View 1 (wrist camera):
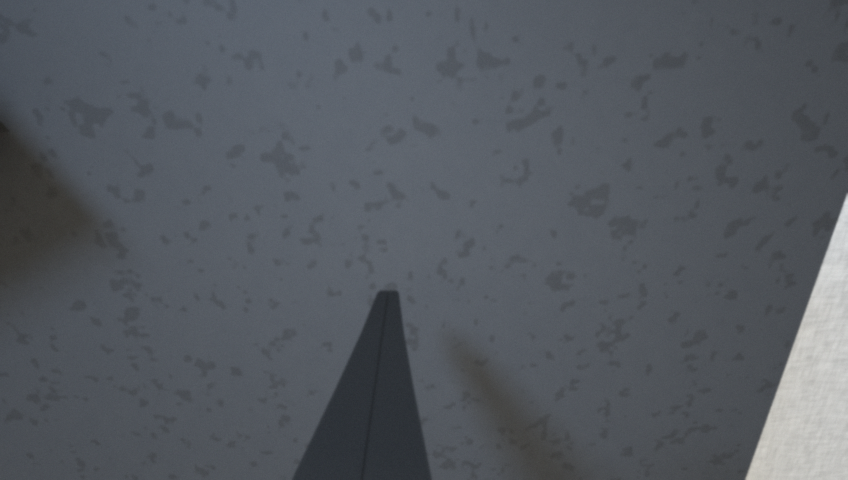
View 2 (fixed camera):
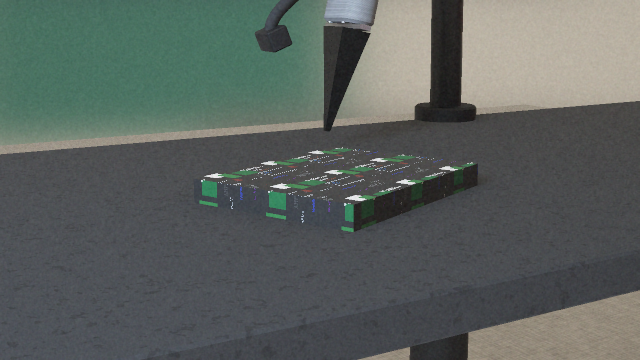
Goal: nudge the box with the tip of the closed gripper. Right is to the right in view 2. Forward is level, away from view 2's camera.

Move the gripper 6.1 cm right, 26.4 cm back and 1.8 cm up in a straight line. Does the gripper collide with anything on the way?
No.
